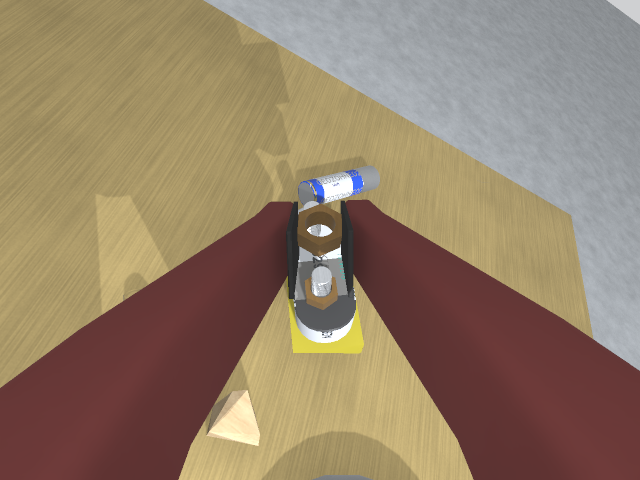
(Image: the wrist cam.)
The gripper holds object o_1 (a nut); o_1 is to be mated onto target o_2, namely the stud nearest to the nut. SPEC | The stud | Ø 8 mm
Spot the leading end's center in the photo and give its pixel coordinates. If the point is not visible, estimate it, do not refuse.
[319, 236]
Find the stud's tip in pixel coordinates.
[321, 274]
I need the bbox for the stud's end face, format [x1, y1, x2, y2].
[311, 266, 331, 284]
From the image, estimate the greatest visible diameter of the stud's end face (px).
20 px
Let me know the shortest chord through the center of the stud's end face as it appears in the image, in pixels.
18 px
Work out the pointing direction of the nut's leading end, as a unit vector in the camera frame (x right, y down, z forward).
[-0.04, 0.54, 0.84]
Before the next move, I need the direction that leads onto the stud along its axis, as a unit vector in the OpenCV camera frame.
[-0.02, 0.50, 0.87]
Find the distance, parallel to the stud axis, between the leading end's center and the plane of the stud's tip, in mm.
38 mm
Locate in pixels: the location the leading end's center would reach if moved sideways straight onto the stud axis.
[324, 222]
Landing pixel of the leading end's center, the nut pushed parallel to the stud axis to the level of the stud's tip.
[317, 287]
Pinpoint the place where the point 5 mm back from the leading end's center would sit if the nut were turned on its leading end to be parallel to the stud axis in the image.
[319, 227]
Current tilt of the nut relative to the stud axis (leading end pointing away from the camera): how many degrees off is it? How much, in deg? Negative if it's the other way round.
-3
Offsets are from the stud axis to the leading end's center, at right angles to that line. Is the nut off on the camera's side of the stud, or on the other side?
the camera's side
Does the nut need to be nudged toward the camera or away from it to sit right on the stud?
Away from it
